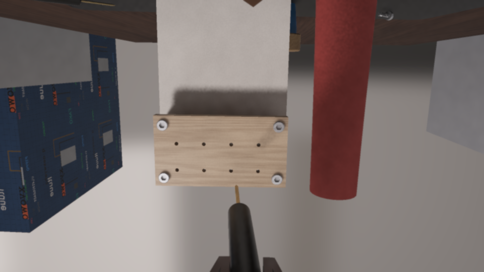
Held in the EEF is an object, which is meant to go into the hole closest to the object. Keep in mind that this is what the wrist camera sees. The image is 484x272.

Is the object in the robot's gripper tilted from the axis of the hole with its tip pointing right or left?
Left

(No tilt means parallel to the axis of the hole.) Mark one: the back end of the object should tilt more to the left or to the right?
left

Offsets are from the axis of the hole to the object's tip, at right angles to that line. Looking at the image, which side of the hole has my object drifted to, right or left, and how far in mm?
Right, 3.8 mm

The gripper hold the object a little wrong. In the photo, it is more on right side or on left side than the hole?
Right side

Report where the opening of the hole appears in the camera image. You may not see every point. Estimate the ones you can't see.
(230,170)

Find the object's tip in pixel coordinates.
(236,185)

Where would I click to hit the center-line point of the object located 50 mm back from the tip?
(240,229)

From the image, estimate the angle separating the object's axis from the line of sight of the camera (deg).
20°

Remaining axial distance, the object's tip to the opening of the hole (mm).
24.6 mm

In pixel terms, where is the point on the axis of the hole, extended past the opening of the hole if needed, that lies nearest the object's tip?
(229,184)

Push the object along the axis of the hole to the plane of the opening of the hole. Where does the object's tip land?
(237,171)
